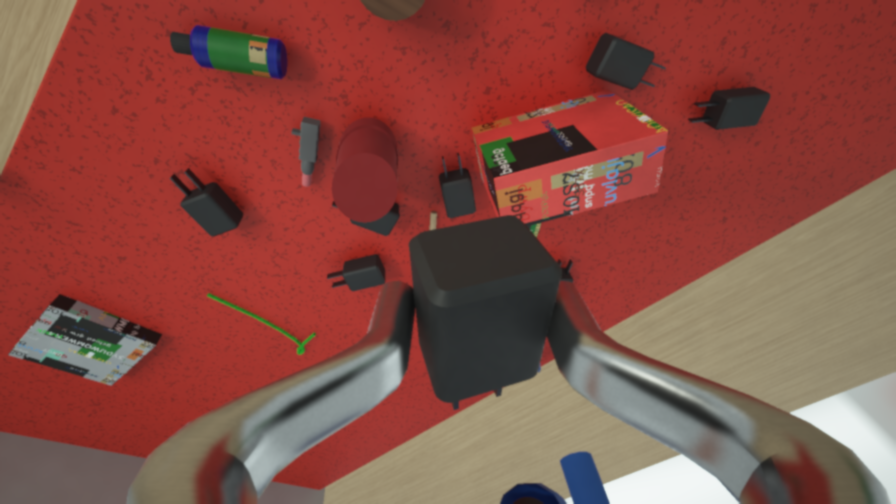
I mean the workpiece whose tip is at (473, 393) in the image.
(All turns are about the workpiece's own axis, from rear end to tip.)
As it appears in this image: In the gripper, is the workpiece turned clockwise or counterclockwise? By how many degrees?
17 degrees counterclockwise
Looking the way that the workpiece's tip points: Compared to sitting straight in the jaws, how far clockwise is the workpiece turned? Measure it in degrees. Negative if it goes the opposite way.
-17
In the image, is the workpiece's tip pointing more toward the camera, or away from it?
Away
